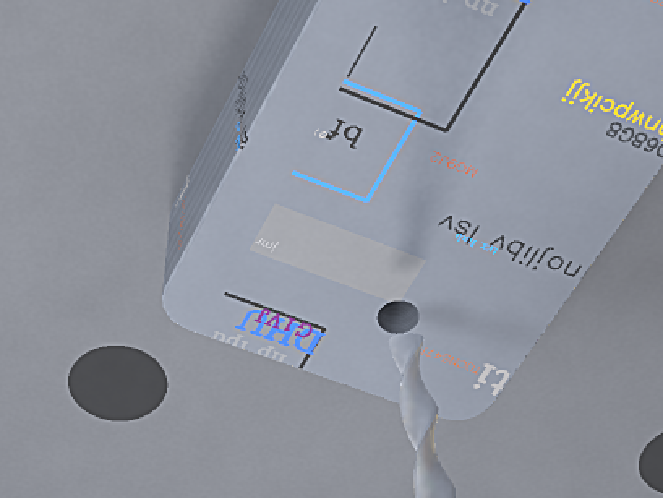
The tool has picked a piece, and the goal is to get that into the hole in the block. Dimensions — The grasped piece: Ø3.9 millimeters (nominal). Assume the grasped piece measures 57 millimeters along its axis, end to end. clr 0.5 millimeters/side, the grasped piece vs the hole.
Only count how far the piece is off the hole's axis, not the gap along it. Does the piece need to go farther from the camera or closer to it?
Farther from the camera, by 2 mm.
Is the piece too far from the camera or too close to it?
Too close to the camera, by 2 mm.
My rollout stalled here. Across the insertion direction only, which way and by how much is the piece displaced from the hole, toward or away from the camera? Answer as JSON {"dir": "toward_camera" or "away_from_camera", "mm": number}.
{"dir": "toward_camera", "mm": 2}
